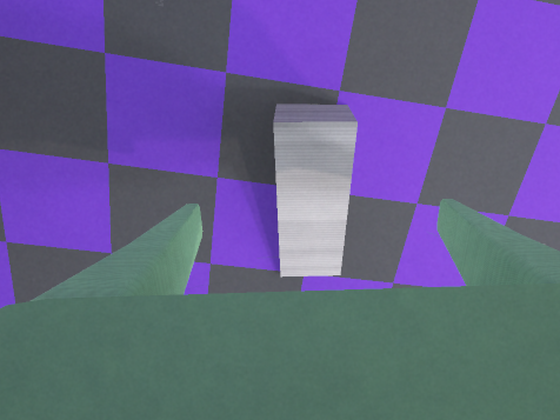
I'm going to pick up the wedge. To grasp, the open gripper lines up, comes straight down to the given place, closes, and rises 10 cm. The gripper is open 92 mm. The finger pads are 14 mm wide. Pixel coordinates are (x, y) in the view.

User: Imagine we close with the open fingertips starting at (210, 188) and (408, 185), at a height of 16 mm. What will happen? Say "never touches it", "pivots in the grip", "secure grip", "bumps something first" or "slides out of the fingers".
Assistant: secure grip
